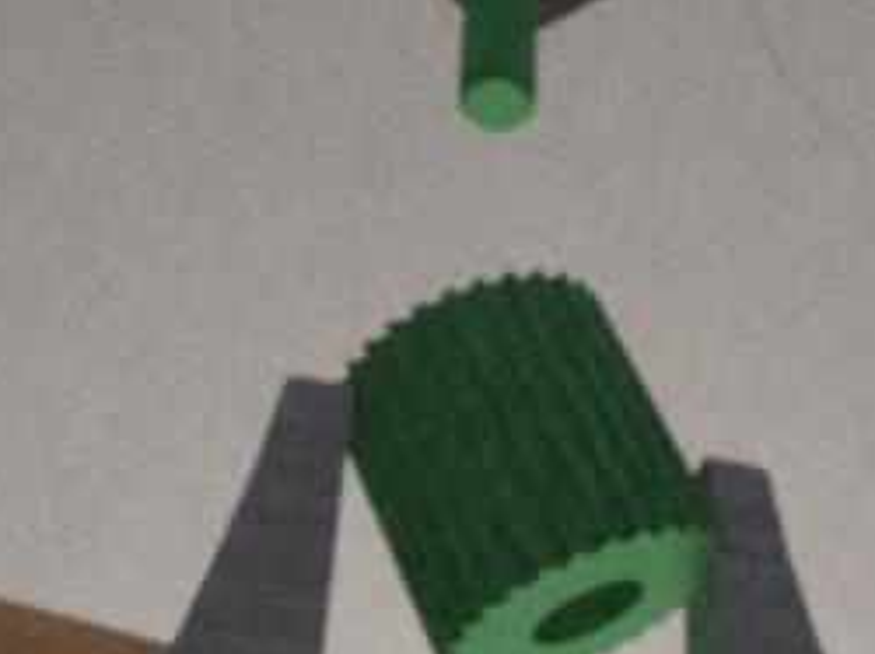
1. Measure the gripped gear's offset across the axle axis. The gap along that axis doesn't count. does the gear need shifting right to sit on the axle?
yes
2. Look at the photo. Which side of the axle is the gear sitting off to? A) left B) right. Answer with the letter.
A
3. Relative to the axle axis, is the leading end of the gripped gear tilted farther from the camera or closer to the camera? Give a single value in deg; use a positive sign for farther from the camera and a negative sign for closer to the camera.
-11
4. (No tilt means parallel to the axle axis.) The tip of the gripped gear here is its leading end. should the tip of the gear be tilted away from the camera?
yes
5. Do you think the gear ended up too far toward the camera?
Yes
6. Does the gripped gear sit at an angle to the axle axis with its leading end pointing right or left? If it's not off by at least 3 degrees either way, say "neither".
left
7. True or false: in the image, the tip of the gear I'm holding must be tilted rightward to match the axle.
True
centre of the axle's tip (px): [496, 105]
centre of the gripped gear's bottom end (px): [469, 366]
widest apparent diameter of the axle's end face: 61 px
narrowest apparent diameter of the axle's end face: 51 px
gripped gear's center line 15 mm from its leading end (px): [543, 518]
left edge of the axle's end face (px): [466, 103]
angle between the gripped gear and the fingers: 27 degrees
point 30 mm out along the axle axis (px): [487, 315]
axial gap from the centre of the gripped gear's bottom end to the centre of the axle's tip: 37.7 mm
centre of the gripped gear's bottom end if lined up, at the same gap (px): [485, 379]
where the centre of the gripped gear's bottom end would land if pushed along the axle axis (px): [484, 92]
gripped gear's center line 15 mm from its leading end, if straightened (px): [462, 509]
